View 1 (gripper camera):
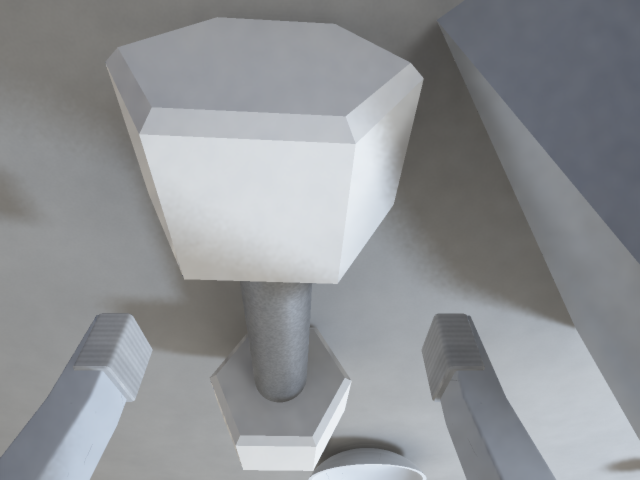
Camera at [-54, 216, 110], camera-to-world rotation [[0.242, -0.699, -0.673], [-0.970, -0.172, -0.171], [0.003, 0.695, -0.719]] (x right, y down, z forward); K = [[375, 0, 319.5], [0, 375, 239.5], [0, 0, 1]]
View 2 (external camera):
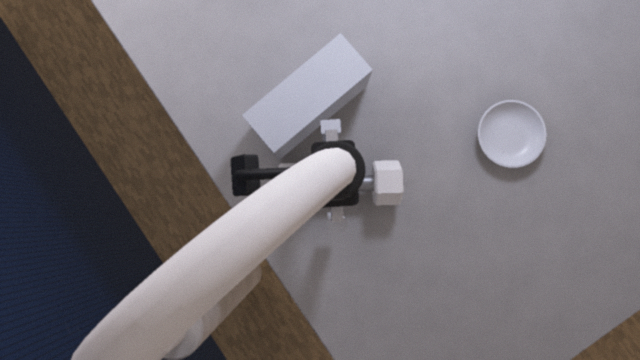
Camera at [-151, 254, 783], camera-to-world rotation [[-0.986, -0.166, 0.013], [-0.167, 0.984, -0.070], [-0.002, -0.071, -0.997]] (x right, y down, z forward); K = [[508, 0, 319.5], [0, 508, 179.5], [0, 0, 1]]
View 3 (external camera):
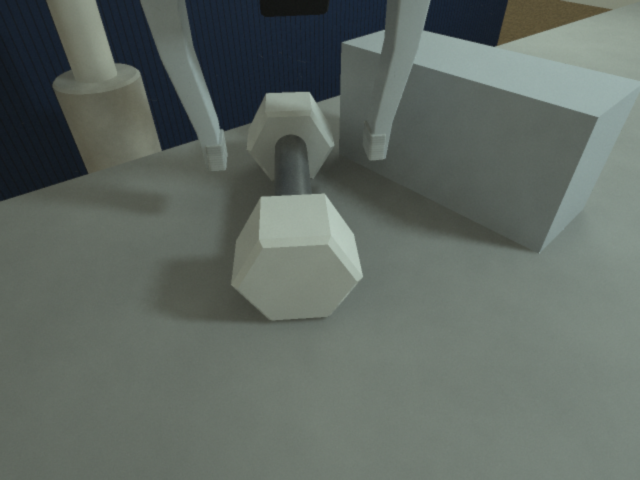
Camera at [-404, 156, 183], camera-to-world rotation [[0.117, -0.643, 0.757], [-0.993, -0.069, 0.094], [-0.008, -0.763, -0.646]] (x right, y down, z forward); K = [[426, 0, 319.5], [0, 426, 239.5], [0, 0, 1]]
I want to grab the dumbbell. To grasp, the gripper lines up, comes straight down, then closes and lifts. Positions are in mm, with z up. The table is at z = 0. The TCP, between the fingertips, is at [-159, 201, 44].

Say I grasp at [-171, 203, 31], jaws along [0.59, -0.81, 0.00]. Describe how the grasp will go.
It slips out of the fingers as they lift.
